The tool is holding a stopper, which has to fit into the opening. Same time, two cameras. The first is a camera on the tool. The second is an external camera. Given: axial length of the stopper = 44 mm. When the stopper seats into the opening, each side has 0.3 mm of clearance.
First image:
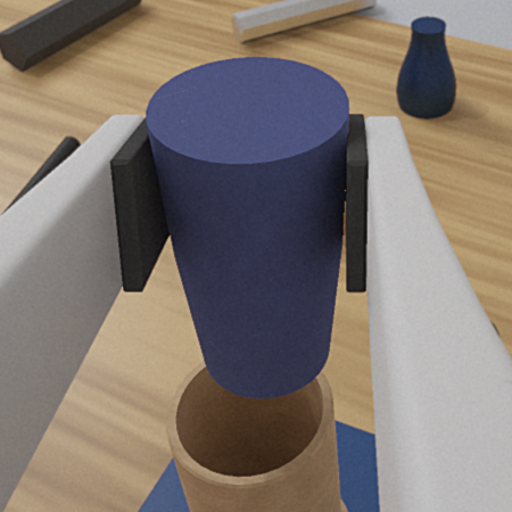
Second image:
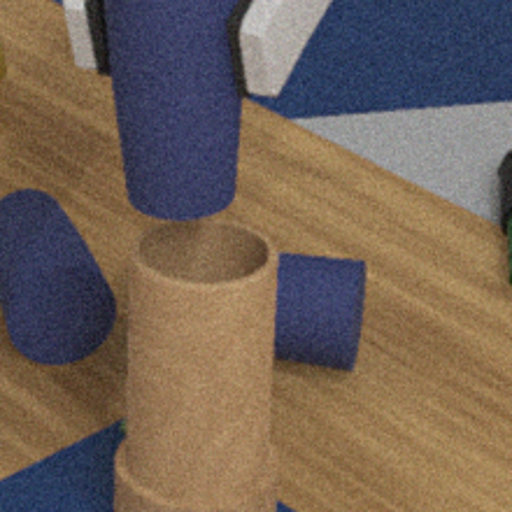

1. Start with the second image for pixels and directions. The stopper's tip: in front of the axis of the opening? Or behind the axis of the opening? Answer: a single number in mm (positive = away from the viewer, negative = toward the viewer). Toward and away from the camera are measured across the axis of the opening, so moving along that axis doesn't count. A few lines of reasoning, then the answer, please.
The second image: bottom at (181, 194), opening at (204, 250)
The first image: bottom at (267, 346), opening at (250, 408)
Let g be the gap along the axis, d the offset away from the second image's camera, and s the offset to the right in the second image
s ≈ -4.5 mm
In the second image it looks 10.1 mm out along the axis: 0.88 g + 0.47 d = 10.1
In the first image it looks 8.5 mm out along the axis: 0.57 g - 0.81 d - 0.1 s = 8.5
Solving: g = 12.2 mm, d = -1.4 mm
=> -1.4
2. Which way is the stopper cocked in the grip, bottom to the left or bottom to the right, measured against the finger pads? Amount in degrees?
0°
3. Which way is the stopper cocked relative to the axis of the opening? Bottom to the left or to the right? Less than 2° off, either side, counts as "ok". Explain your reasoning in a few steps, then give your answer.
Bottom at (181, 194)
30 mm back along its center line: (176, 44)
If it were straight, that would be at (186, 41)
The difference has a component of 9.6 px to the left
At about 5.64 px/mm, that's 9.6 / 5.64 = 1.7 mm
Its top leans asin(1.7 / 30) = 3° that way, so its bottom points to the right
=> Right
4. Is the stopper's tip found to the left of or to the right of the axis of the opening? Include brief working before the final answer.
Bottom at (181, 194), opening at (204, 250)
Gap along the axis ≈ 12.1 mm
Pushed straight in, it lands at (179, 253)
Its miss has a component of 24.3 px to the left
Scale that way ≈ 5.41 px/mm
Offset = 24.3 / 5.41 = 4.5 mm
=> Left
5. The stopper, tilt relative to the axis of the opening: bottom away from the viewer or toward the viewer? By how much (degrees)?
Away, 2°
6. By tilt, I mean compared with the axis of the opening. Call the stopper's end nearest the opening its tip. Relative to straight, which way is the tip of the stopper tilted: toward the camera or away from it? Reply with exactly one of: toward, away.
away
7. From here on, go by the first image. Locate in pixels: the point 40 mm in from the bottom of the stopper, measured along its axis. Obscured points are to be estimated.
(251, 134)
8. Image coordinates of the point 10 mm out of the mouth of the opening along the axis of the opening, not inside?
(243, 370)
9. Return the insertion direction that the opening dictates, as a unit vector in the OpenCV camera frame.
[0.03, 0.78, 0.63]
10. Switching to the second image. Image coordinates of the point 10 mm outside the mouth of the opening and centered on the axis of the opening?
(205, 202)
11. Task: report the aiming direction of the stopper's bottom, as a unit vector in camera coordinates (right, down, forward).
[0.03, 0.93, 0.37]
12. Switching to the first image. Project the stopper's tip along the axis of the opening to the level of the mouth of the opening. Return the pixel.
(274, 392)
